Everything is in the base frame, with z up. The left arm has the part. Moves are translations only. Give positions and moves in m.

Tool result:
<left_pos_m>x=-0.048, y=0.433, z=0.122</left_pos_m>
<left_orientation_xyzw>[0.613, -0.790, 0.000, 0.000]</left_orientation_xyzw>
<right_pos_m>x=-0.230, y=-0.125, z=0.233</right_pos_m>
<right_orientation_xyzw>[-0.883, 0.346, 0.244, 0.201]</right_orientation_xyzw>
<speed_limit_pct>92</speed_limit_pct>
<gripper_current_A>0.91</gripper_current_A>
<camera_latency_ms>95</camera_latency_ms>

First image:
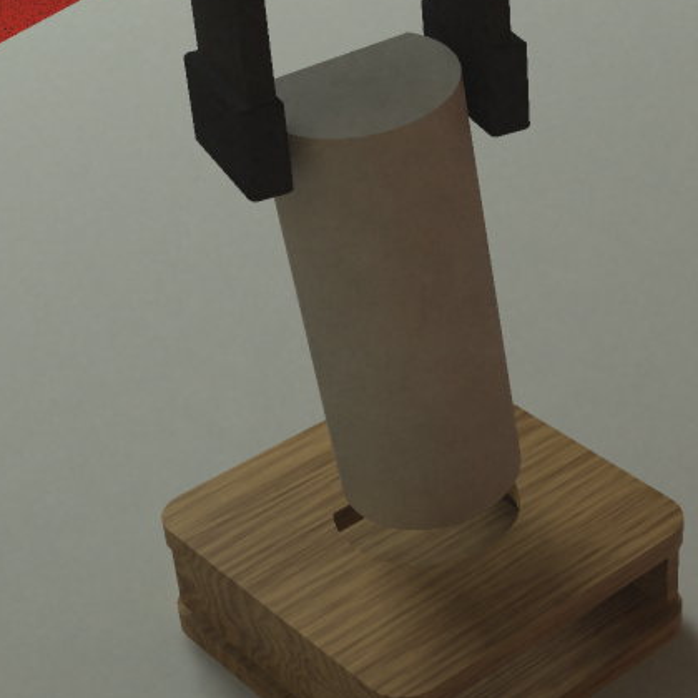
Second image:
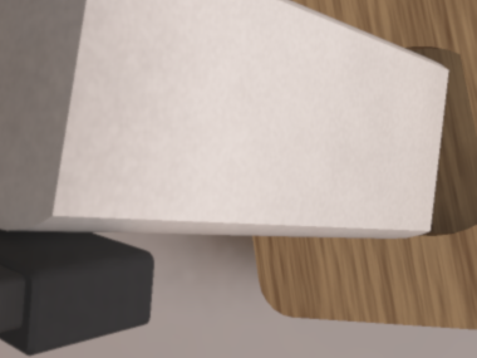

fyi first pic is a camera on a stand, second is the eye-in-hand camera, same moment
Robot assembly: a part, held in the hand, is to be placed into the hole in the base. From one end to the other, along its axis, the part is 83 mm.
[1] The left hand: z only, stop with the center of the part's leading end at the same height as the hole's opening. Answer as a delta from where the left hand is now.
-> x=0.000, y=0.000, z=-0.010
